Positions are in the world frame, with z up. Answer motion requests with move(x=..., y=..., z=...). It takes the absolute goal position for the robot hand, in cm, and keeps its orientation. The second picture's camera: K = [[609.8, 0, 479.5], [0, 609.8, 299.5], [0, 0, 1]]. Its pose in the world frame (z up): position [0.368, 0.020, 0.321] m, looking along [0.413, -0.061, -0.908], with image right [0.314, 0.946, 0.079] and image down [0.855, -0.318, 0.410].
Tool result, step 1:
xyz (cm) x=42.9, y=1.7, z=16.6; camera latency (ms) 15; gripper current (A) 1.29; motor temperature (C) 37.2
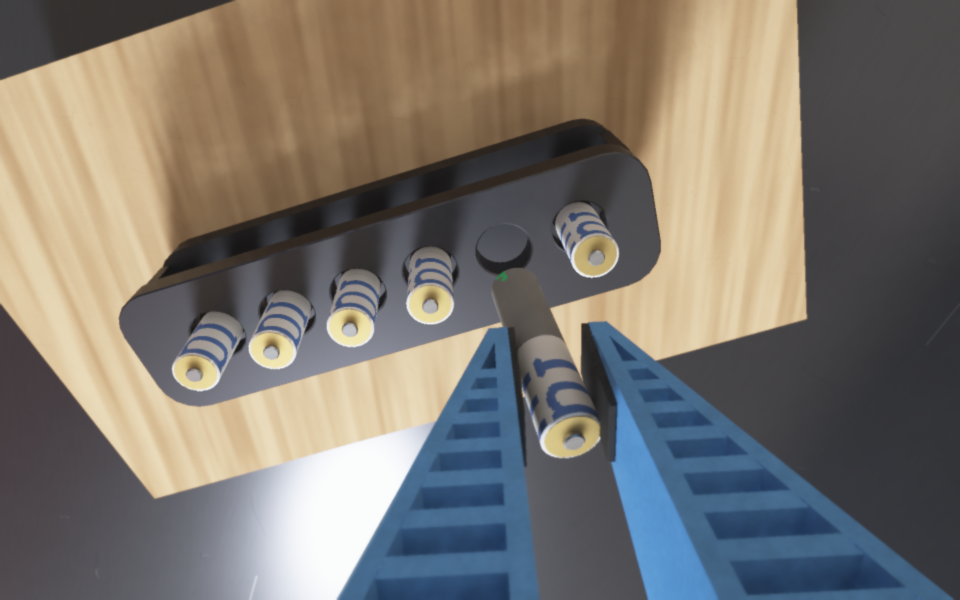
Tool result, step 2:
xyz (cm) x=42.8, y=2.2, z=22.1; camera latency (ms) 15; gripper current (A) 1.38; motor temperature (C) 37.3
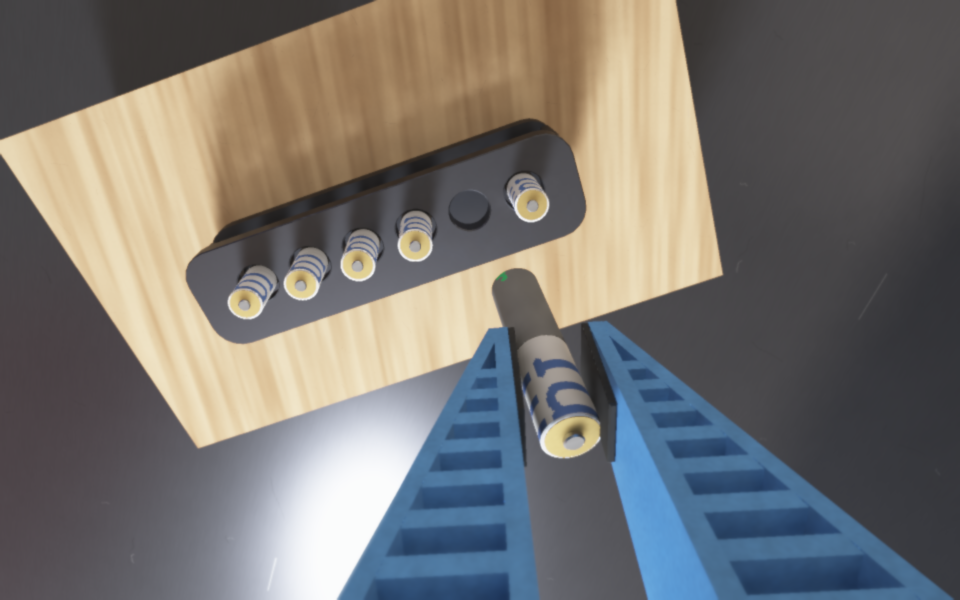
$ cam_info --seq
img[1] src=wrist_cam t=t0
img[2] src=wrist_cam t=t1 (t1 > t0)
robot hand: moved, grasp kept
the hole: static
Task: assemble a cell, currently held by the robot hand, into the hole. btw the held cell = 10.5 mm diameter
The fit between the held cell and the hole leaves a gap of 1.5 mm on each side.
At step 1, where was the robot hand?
x=42.9, y=1.7, z=16.6
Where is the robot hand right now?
x=42.8, y=2.2, z=22.1
